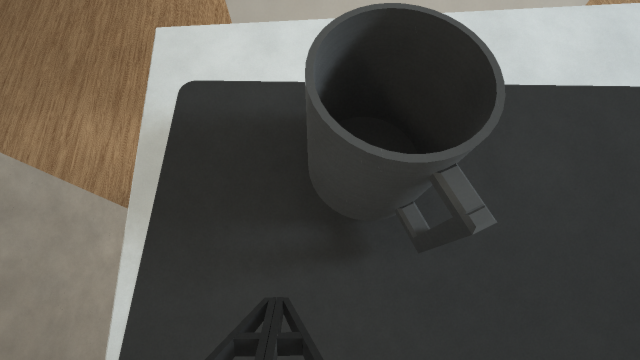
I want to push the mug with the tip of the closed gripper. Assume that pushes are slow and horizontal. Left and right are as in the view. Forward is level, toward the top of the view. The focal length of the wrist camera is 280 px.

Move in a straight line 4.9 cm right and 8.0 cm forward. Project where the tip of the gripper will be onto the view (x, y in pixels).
(394, 110)

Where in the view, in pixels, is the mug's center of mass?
(382, 145)

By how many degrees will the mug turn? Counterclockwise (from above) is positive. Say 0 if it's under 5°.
0

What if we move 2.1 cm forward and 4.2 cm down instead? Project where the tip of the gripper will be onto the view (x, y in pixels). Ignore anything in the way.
(288, 255)

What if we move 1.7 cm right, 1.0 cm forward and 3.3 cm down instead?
(322, 278)

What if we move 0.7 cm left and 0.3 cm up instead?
(254, 304)

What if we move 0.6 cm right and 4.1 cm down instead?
(299, 300)

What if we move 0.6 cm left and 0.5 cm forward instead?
(260, 287)

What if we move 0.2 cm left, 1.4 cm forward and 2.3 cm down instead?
(280, 266)

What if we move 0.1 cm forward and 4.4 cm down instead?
(287, 297)

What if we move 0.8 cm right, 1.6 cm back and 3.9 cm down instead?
(302, 337)
